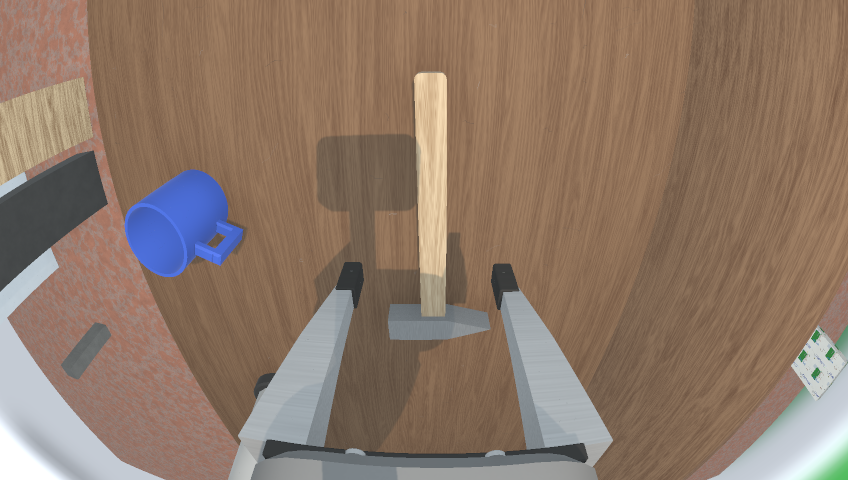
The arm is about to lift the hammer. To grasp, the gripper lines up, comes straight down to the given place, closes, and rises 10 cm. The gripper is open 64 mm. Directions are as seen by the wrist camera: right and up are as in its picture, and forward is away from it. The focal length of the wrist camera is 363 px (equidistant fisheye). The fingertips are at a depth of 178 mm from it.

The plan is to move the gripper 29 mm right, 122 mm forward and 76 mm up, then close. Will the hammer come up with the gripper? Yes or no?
No

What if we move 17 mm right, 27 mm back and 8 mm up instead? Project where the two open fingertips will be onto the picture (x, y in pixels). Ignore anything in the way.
(393, 259) and (542, 260)

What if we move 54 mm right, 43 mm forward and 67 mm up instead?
(462, 157) and (559, 161)
